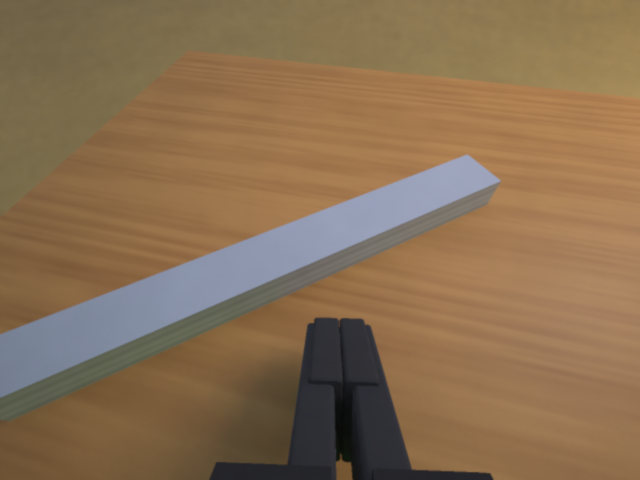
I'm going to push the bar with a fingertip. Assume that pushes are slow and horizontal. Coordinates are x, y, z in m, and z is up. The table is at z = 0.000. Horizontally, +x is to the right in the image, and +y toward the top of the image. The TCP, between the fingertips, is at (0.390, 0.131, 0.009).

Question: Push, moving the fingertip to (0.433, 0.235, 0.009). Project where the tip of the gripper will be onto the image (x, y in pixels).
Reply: (408, 159)

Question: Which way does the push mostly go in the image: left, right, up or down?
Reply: up

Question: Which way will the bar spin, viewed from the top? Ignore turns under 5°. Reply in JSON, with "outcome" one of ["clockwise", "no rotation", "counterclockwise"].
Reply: {"outcome": "counterclockwise"}
